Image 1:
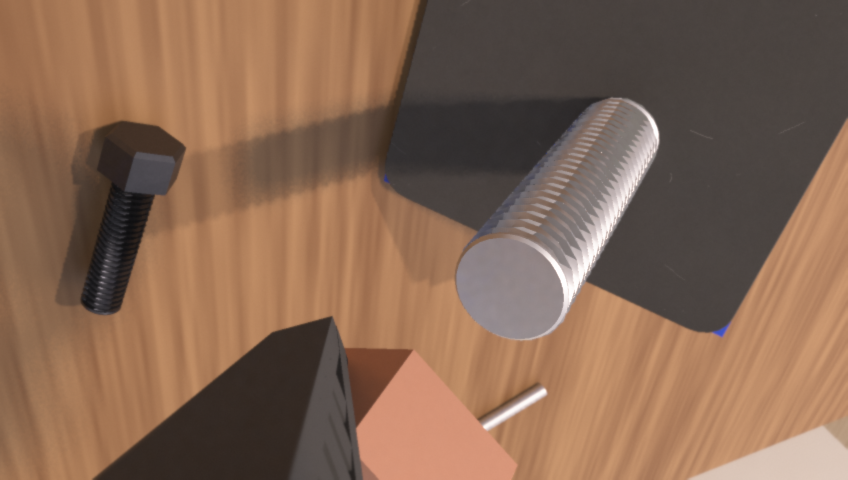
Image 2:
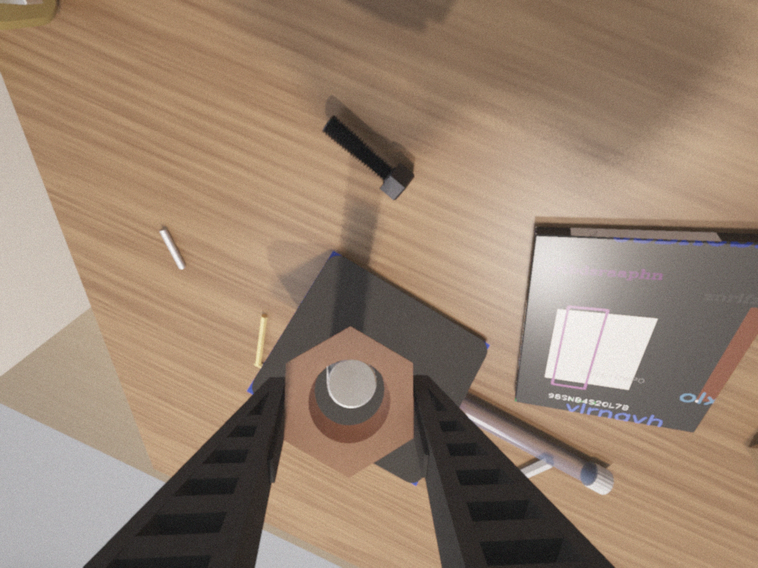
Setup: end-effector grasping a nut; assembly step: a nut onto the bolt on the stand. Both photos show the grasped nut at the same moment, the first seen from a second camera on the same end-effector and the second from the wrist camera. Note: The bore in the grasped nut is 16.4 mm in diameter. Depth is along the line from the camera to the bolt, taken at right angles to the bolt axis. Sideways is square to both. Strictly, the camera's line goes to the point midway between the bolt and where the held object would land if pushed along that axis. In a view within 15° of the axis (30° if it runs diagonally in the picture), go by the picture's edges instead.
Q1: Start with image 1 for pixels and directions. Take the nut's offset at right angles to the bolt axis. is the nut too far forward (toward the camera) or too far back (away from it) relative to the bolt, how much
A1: too far back, 4.4 mm
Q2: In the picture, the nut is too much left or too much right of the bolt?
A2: Too much left
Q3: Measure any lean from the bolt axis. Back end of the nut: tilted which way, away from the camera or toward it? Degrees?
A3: Away from the camera, 3°
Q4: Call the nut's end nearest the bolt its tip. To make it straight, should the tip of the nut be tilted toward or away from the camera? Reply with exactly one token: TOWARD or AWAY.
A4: AWAY
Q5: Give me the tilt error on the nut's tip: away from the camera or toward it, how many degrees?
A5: Toward the camera, 3°
